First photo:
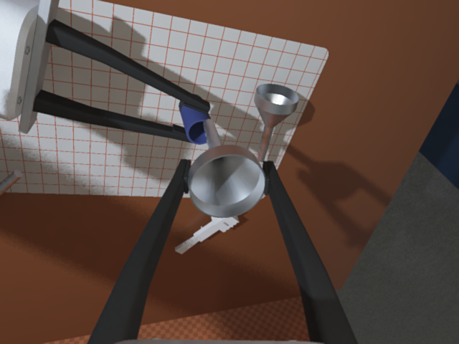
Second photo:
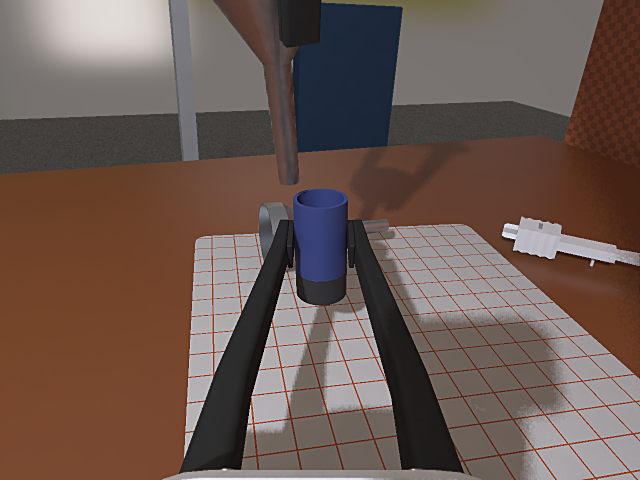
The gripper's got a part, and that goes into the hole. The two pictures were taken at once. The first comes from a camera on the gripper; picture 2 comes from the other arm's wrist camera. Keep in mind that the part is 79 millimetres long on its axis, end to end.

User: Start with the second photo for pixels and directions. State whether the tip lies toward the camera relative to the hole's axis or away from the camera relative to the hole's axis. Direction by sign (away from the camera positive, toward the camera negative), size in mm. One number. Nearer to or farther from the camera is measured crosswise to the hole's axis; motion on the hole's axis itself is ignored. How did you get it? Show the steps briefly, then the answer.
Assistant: The second photo: tip at x=289, y=181, hole at x=320, y=198
The first photo: tip at x=208, y=124, hole at x=201, y=132
Let g be the gap along the axis, d the offset away from the second photo's camera, and s the offset to the right in the second photo
s ≈ -11.9 mm
In the second photo it looks 6.7 mm out along the axis: 0.93 g + 0.38 d + 0.01 s = 6.7
In the first photo it looks 7.1 mm across the axis (right is positive): 0.79 d - 0.61 s = 7.1
Solving: g = 7.4 mm, d = -0.2 mm
Answer: -0.2
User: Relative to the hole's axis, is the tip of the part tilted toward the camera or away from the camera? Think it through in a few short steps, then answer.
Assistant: If it were straight, the part would be seen about 70° from end-on
It's seen about 65° from end-on
Its back end leans 70 - 65 = 5° toward the camera, so its tip points away from the camera
Answer: away
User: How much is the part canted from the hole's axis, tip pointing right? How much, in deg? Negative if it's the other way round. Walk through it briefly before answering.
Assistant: Tip at x=289, y=181
50 mm back along its center line: x=274, y=43
If it were straight, that would be at x=283, y=41
The difference has a component of 8.2 px left
At about 3.0 px/mm, that's 8.2 / 3.0 = 2.7 mm
Its back end leans asin(2.7 / 50) = 3° that way, so its tip points right
Answer: 3
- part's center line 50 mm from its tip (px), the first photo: x=219, y=160
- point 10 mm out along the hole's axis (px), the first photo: x=203, y=139
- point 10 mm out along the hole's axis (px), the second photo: x=320, y=174
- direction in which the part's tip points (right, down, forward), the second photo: [0.06, 0.84, 0.54]
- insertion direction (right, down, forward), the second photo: [0.01, 0.89, 0.46]
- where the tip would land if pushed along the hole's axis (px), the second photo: x=290, y=199
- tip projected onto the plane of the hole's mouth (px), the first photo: x=206, y=118
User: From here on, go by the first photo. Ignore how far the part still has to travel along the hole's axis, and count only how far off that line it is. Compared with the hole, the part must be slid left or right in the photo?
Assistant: Left
